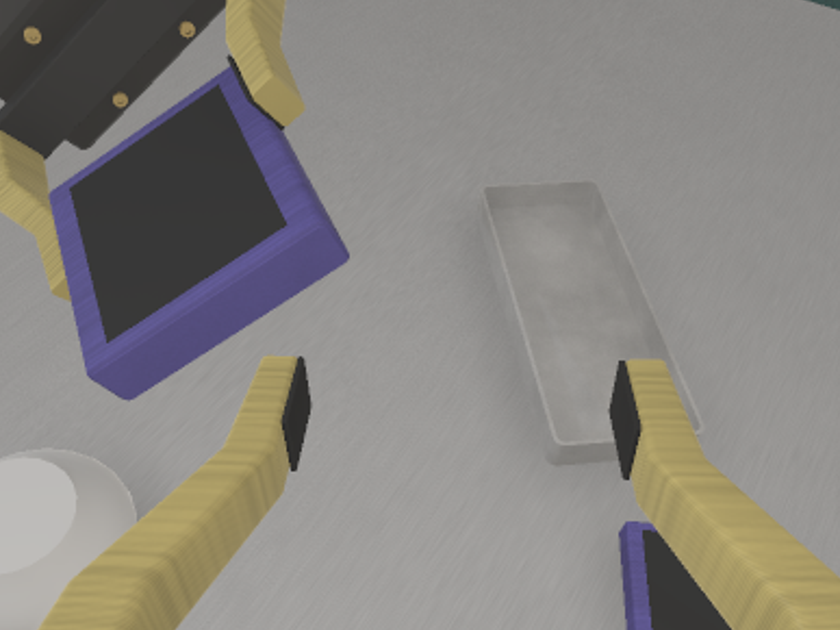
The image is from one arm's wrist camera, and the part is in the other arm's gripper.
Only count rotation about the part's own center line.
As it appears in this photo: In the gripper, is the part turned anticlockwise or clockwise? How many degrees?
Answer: 12° clockwise

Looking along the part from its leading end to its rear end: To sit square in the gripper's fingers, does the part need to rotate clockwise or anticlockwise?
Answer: anticlockwise
